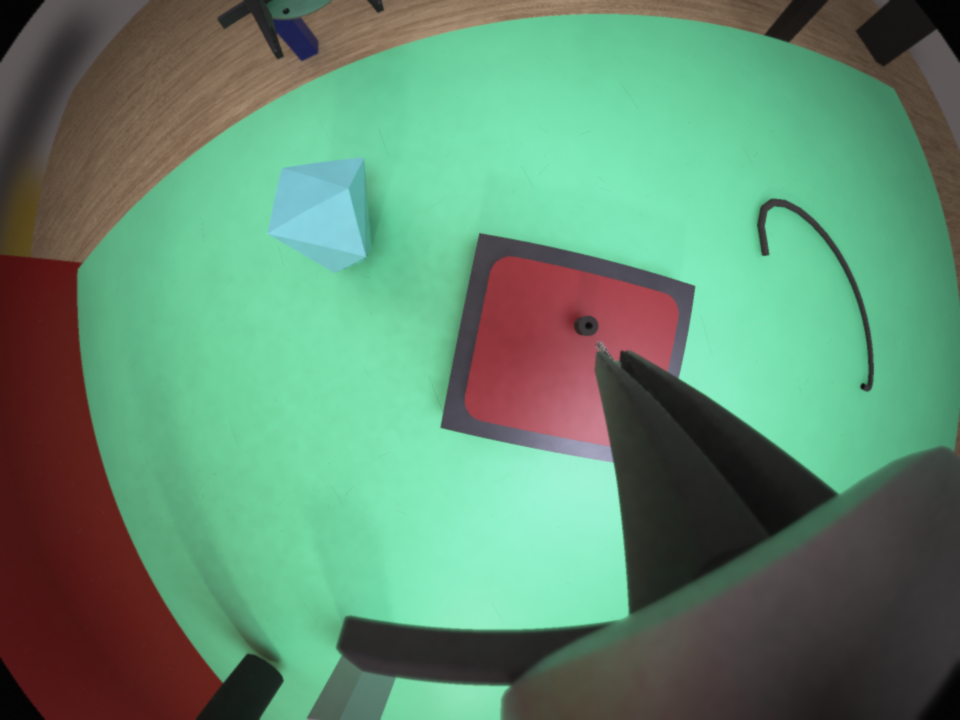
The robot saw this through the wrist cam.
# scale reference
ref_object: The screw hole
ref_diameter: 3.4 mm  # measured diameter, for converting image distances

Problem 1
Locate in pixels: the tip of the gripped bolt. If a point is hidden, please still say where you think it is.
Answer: (599, 344)
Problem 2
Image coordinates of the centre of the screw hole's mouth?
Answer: (588, 325)
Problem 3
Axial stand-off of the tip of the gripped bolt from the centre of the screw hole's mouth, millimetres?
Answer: Can't tell exactly from nearly end-on: about 29 to 47 mm. A side view would help.
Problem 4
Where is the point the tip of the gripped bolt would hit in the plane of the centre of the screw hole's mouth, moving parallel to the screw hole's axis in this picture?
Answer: (581, 342)
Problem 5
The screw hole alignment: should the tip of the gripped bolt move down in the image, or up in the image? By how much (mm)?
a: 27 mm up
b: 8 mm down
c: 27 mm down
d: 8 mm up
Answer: d
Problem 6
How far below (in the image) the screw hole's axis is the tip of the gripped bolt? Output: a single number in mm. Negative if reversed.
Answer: 8
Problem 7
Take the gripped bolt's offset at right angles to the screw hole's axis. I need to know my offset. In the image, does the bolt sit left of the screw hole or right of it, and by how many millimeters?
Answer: Left of it, 4 mm
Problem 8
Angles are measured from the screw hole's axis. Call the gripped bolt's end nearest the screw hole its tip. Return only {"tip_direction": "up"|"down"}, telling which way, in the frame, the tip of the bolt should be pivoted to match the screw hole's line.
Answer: {"tip_direction": "down"}
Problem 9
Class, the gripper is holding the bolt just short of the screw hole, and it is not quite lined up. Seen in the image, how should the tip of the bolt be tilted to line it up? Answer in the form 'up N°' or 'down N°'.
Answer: down 21.4°
